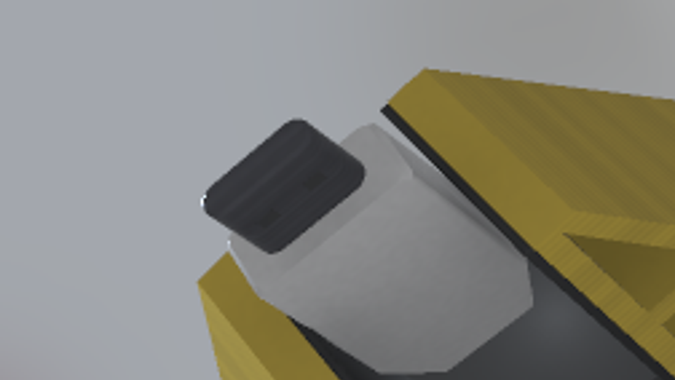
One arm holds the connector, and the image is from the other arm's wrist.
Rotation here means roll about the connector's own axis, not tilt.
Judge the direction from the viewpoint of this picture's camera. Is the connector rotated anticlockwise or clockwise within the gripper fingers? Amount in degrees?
6.4° clockwise
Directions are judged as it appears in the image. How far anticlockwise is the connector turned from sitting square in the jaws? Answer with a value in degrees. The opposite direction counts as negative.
-6.4
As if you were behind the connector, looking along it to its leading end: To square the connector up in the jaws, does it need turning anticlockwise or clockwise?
clockwise
